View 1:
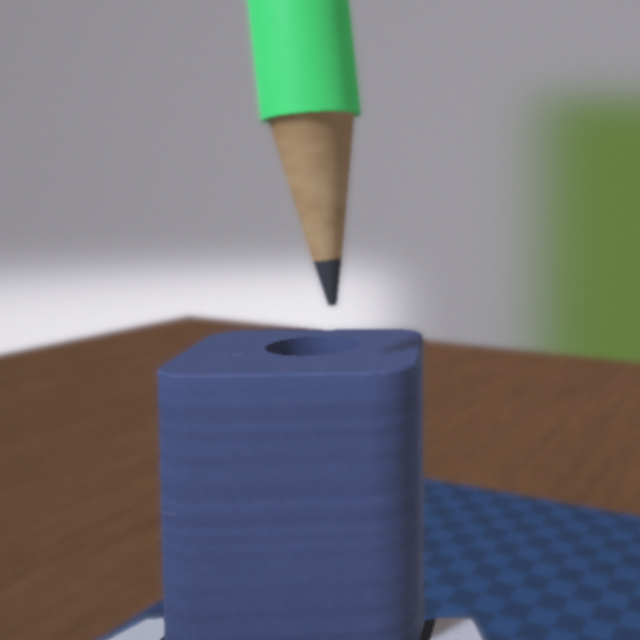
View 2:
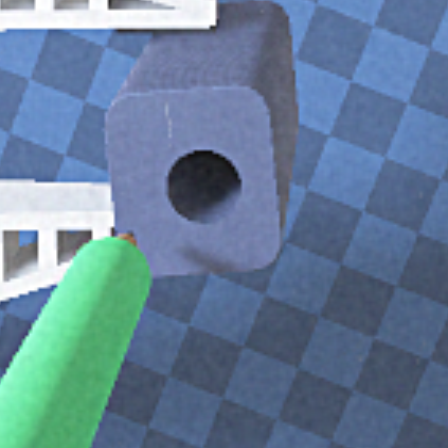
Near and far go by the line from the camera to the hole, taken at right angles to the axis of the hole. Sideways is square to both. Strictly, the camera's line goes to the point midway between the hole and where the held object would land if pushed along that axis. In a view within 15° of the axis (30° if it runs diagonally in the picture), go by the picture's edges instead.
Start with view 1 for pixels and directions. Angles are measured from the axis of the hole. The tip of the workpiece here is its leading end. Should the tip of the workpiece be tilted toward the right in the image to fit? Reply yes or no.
no

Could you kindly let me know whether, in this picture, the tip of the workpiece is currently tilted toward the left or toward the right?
The tip is tilted toward the right.

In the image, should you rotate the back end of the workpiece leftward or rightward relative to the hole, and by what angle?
Rightward, 5°

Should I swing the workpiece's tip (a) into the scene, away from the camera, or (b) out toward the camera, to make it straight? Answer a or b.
a

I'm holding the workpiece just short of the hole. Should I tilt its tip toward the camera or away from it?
Away from the camera.

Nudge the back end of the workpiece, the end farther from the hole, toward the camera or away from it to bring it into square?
Toward the camera

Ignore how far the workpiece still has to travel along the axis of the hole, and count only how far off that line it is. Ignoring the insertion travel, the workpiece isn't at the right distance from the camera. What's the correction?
Move it farther from the camera.

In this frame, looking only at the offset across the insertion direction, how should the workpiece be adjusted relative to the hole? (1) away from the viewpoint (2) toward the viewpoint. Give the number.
1

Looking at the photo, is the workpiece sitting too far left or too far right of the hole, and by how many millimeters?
Too far right, 2 mm

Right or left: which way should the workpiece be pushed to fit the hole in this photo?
It should be pushed to the left.
